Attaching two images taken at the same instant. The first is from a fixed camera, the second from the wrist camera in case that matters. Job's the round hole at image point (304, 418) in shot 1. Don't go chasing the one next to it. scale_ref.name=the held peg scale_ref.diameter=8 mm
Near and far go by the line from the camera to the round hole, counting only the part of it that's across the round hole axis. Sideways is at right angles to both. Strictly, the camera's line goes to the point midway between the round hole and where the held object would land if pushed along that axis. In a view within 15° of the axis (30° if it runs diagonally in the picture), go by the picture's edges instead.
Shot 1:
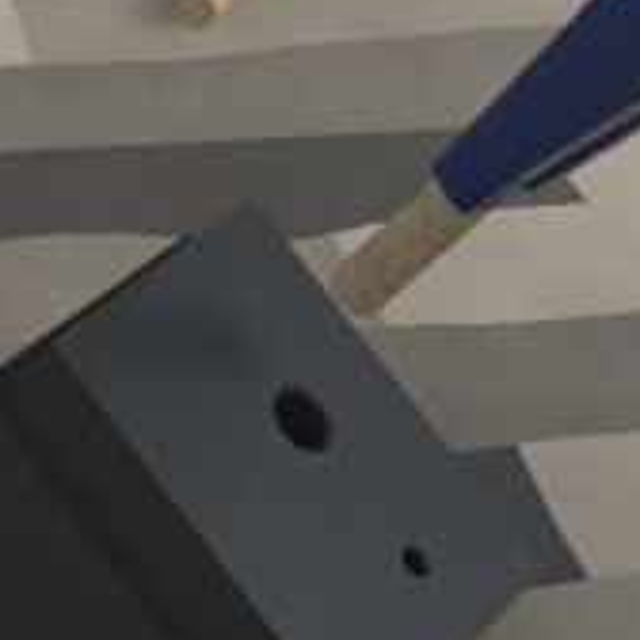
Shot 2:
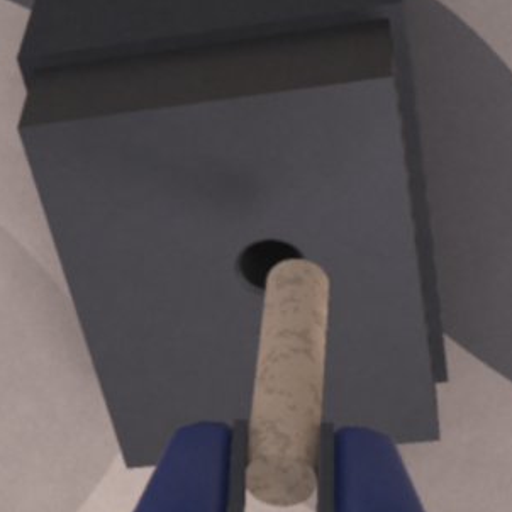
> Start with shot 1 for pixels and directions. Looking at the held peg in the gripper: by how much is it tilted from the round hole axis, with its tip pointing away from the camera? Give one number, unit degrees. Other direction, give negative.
2
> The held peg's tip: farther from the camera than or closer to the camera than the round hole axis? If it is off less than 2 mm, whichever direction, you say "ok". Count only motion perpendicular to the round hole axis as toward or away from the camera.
Farther
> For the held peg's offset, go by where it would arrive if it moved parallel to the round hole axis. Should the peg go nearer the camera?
Yes
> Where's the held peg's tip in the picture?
(354, 291)
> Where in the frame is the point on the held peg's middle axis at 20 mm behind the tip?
(441, 214)
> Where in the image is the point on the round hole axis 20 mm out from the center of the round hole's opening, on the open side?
(396, 352)
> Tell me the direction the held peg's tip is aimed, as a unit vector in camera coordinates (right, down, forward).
[-0.46, 0.55, 0.70]
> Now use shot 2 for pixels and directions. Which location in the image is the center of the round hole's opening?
(271, 268)
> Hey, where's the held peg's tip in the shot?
(297, 284)
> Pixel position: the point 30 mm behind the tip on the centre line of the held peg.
(284, 437)
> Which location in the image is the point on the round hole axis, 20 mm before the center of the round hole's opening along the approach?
(266, 361)
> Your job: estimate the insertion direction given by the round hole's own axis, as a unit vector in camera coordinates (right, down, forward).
[0.08, -0.64, 0.76]
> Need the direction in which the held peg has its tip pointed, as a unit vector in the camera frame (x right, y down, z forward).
[0.12, -0.60, 0.79]
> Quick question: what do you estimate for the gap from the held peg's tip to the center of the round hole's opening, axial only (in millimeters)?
16.3 mm
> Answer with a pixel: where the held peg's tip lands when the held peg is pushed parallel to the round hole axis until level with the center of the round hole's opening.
(299, 210)
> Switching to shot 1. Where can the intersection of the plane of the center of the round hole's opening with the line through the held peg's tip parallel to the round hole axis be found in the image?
(281, 347)
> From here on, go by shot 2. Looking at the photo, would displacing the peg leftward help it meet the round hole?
Yes
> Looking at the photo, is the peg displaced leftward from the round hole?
No
